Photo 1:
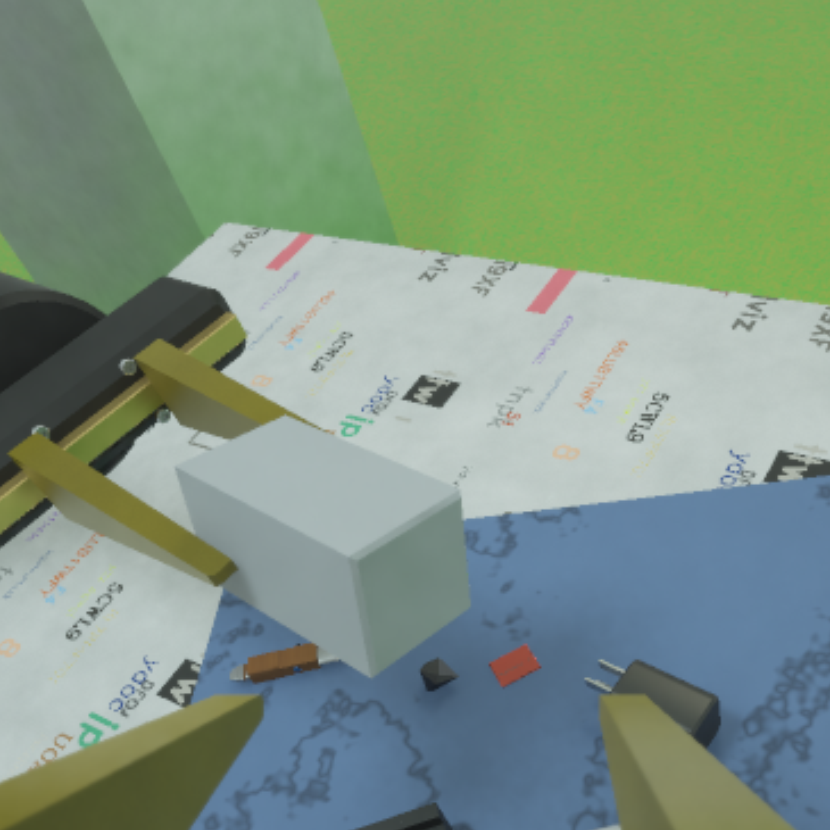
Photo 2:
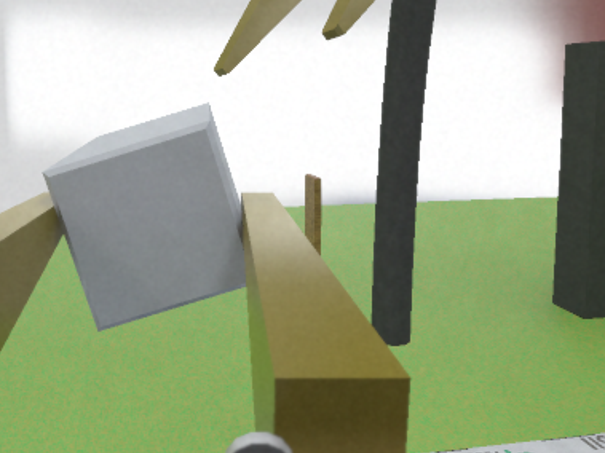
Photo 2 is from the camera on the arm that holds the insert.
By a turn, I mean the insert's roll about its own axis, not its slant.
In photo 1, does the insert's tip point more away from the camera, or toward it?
Toward

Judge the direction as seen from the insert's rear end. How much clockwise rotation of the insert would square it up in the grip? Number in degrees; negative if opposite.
17
